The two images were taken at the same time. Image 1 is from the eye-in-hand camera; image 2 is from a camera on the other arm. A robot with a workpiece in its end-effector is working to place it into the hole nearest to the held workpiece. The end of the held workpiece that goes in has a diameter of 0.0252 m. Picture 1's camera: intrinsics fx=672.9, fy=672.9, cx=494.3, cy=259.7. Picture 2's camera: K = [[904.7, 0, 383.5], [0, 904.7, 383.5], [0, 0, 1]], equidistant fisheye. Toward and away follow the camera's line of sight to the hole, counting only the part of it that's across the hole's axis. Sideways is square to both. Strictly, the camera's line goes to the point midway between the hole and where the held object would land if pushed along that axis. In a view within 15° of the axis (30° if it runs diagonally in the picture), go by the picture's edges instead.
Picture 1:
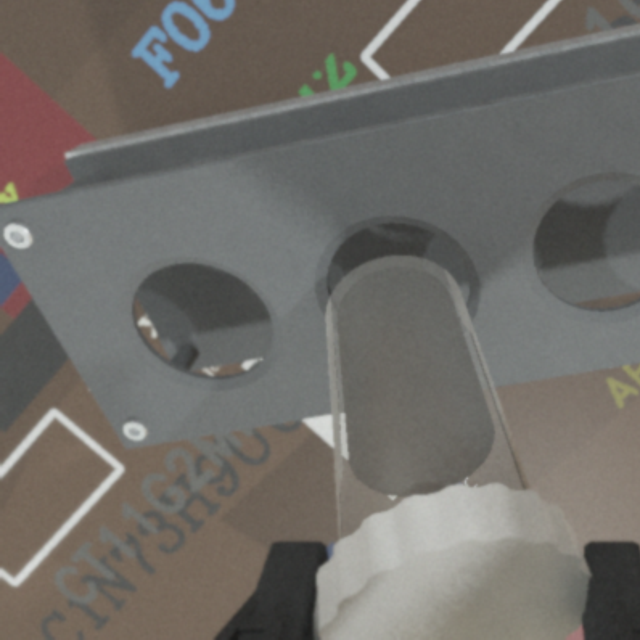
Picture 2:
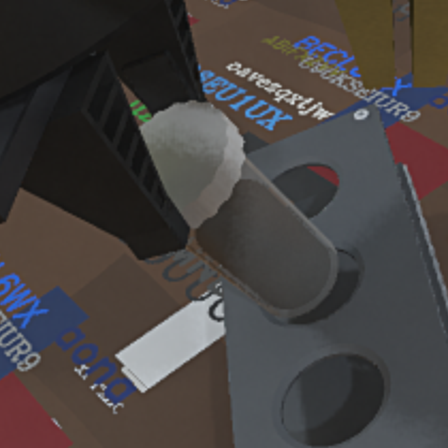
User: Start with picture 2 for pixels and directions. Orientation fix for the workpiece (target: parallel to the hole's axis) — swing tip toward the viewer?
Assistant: yes

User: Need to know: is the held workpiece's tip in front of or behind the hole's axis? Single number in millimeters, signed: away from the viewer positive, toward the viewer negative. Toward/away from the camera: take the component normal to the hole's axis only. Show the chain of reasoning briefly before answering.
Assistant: Picture 2: tip at (298, 275), hole at (310, 281)
Picture 1: tip at (395, 310), hole at (397, 291)
Let g be the gap along the axis, d the offset away from picture 2's camera, and s the offset to the right in picture 2
s ≈ -2.0 mm
In picture 2 it looks 3.1 mm out along the axis: 0.74 g + 0.68 d = 3.1
In picture 1 it looks 0.4 mm across the axis (right is positive): -0.73 d - 0.68 s = 0.4
Solving: g = 3.0 mm, d = 1.3 mm
=> 1.3
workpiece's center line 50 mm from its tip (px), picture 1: (443, 543)
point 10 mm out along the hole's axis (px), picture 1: (390, 320)
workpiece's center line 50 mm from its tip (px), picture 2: (194, 184)
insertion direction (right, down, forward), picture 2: [0.32, 0.55, 0.77]
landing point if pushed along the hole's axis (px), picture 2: (302, 282)
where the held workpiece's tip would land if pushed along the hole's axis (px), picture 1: (397, 301)
